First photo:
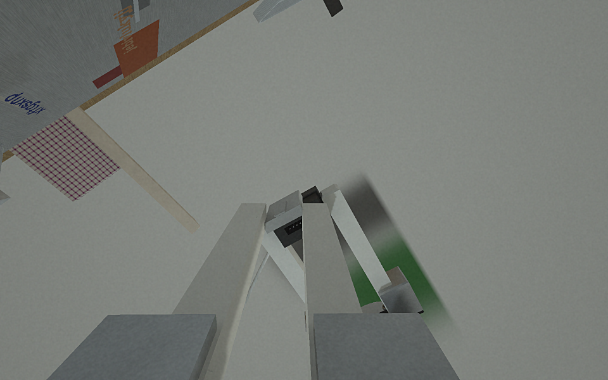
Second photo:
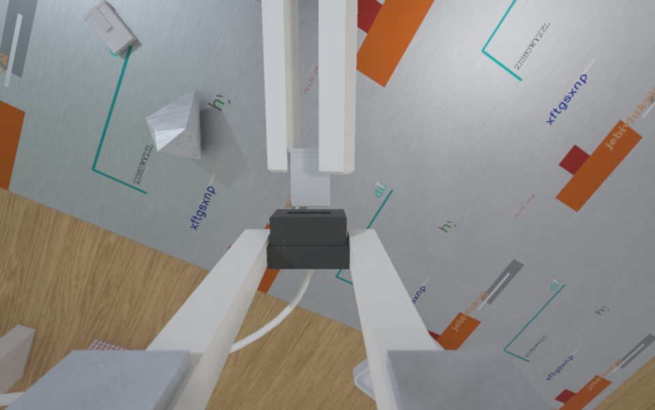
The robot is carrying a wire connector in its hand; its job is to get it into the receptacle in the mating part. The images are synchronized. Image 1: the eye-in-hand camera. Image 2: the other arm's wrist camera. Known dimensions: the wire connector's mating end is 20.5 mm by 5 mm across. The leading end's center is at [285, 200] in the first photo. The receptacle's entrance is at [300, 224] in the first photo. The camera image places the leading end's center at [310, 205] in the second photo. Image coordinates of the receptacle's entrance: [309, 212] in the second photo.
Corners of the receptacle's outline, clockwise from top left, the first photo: [283, 228], [312, 212], [316, 219], [288, 235]
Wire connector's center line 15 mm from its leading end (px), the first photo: [284, 209]

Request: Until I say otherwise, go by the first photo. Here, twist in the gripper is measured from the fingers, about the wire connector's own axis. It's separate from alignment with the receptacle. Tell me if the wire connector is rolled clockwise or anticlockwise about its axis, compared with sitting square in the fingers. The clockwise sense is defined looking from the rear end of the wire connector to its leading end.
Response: Anticlockwise

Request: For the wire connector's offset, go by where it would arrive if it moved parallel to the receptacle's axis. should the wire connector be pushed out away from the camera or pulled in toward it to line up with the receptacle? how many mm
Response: pushed out away from the camera, 14.9 mm

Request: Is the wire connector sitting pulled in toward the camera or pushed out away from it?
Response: Pulled in toward the camera, 14.9 mm.
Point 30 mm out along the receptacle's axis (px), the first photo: [300, 247]
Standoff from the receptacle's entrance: 0.1 mm
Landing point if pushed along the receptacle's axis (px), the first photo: [285, 200]
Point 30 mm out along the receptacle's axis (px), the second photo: [308, 147]
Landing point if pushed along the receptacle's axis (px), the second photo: [310, 206]

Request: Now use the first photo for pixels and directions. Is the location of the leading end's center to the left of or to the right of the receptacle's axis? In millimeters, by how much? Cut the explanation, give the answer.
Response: 9.6 mm left

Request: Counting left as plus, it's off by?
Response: 9.6 mm
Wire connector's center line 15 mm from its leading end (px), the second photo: [310, 177]
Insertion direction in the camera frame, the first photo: [-0.01, -0.28, 0.96]
